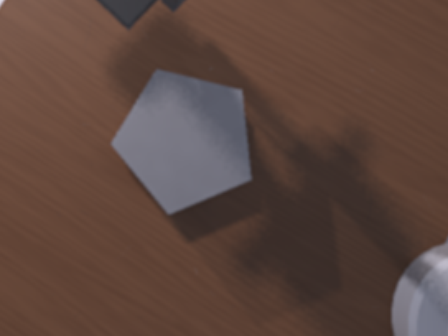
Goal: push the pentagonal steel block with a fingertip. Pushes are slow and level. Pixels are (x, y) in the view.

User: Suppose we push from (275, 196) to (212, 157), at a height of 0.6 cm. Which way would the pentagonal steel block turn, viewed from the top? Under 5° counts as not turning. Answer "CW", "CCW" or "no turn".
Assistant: no turn

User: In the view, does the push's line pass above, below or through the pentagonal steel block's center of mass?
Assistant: Through it

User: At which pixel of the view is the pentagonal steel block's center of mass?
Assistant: (182, 137)

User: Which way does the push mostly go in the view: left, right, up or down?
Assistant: left
